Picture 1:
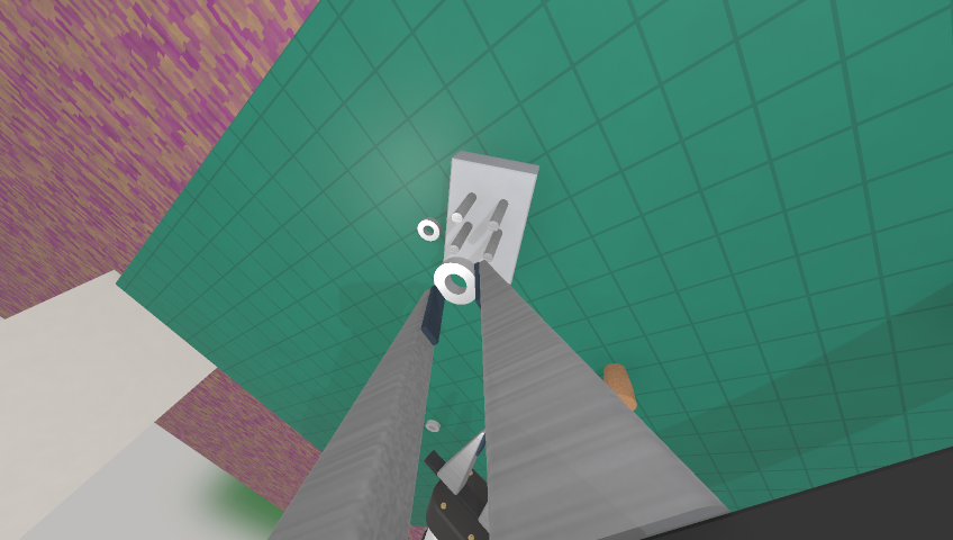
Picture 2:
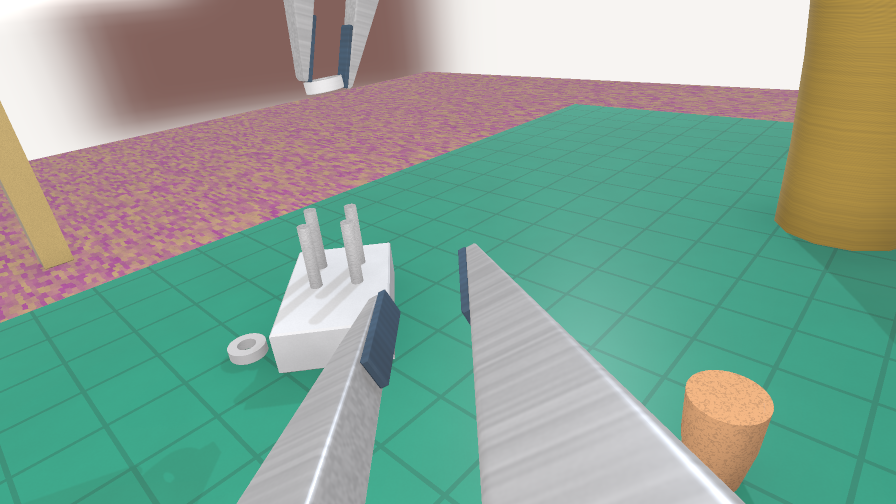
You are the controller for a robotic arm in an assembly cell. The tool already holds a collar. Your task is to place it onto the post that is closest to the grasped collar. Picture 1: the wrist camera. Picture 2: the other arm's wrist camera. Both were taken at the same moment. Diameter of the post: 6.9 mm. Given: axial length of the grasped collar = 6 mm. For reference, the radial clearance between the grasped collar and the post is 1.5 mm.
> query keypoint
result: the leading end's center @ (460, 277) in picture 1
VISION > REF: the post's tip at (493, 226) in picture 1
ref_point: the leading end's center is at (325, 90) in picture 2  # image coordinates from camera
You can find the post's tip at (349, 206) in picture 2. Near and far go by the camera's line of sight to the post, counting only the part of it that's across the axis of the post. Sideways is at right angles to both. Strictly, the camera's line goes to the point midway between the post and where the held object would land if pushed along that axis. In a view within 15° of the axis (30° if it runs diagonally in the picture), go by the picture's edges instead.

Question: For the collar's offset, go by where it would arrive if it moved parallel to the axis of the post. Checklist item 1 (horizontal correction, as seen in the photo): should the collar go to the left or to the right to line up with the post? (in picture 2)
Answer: Right
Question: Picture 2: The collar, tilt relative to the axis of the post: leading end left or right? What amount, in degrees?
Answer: 5° right
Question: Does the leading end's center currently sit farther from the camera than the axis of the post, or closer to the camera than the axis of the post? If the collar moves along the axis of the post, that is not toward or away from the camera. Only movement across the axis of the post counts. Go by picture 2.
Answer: farther
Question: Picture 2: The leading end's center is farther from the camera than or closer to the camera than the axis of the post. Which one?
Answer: farther
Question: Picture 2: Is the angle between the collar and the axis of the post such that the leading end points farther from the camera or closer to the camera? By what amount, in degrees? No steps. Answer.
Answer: 4° closer
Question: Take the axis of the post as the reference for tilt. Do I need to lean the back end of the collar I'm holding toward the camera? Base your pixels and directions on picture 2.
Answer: Yes.
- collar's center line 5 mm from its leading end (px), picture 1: (456, 283)
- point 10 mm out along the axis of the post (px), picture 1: (490, 233)
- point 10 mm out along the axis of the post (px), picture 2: (346, 189)
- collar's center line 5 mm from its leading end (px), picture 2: (322, 80)
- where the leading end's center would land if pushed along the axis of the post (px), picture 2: (345, 203)
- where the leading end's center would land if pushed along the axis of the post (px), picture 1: (490, 218)
